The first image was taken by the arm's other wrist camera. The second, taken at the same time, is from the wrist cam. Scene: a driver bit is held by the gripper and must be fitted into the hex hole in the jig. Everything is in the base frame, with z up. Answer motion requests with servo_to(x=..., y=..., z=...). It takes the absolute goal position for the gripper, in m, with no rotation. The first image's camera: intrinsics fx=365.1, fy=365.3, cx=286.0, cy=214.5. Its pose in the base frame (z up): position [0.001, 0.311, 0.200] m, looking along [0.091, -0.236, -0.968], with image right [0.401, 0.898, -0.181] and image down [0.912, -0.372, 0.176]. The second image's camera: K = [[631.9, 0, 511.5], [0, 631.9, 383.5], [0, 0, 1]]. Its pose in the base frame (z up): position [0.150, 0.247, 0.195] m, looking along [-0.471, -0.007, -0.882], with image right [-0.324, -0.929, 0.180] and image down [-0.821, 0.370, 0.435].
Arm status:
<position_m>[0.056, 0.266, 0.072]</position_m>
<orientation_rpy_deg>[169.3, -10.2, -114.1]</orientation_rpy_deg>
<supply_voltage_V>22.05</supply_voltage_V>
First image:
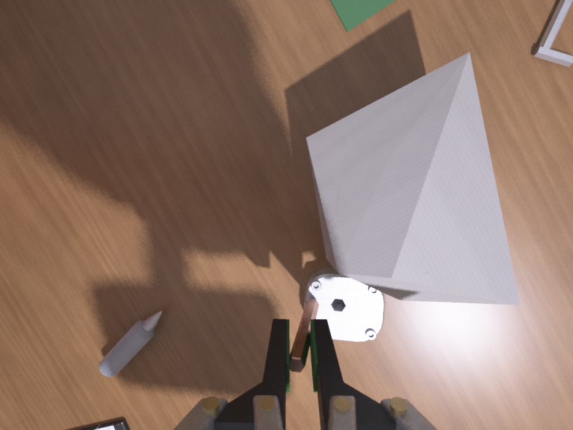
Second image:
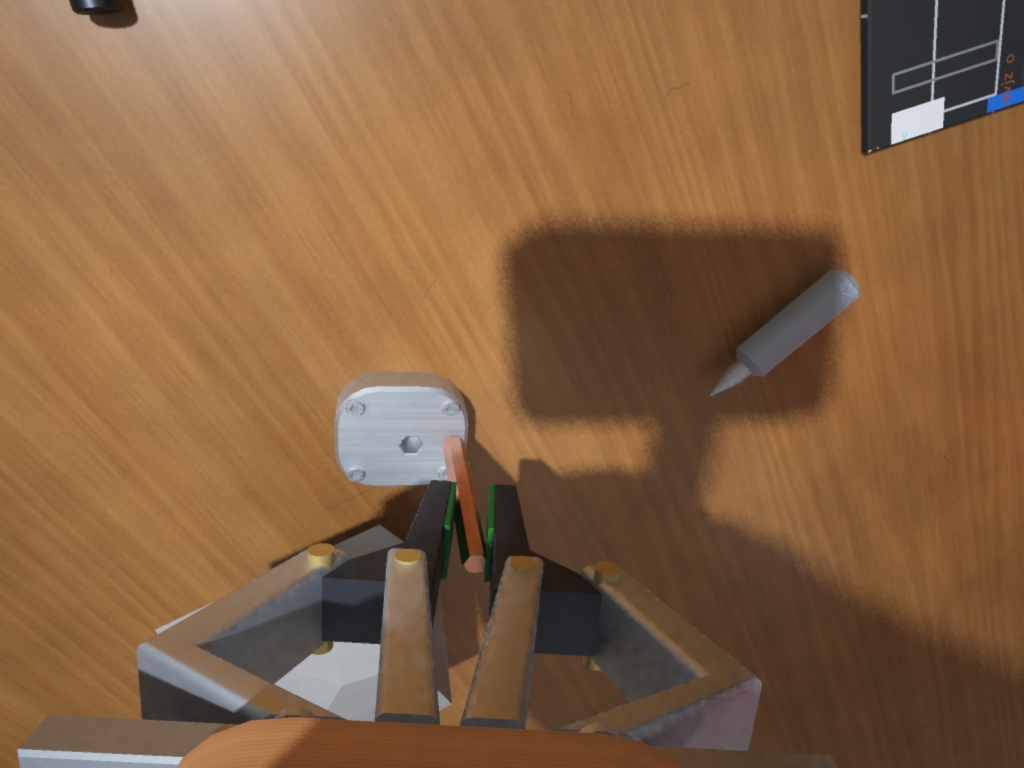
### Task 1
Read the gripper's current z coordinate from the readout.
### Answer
0.072 m

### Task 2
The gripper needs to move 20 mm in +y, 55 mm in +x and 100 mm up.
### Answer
servo_to(x=0.111, y=0.286, z=0.172)
